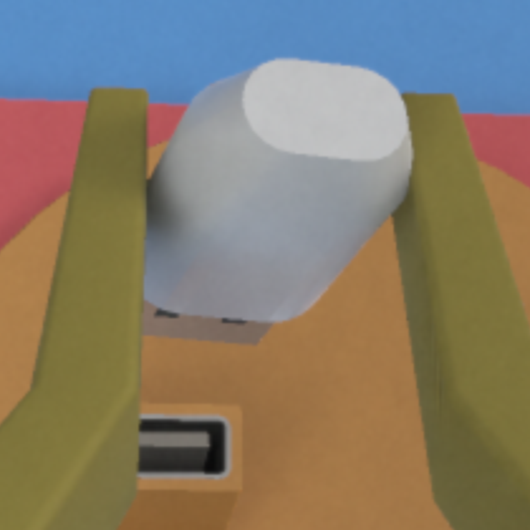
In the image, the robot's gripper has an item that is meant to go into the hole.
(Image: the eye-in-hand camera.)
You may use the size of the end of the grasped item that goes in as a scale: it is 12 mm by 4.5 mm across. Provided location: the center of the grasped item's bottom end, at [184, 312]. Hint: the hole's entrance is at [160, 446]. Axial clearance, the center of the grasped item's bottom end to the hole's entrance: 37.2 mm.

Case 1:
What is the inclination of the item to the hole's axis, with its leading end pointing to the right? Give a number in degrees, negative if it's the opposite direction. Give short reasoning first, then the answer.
Leading end at [184, 312]
30 mm back along its center line: [289, 161]
If it were straight, that would be at [216, 152]
The difference has a component of 73.8 px to the right
At about 15.17 px/mm, that's 73.8 / 15.17 = 4.9 mm
Its rear end leans asin(4.9 / 30) = 9° that way, so its leading end points to the left
Answer: -9
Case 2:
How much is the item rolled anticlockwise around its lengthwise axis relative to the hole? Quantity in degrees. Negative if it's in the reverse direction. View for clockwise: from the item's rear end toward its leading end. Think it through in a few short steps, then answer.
Across its leading end, its midline runs from [111, 306] to [257, 319]
Matched to the hole, that would run from [111, 306] to [257, 318]
So it's rolled about 1° clockwise
Answer: -1
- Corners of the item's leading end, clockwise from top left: [112, 279], [257, 293], [257, 346], [110, 333]
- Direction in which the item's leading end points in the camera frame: [-0.24, 0.48, 0.85]
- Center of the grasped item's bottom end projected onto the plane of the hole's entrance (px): [158, 447]
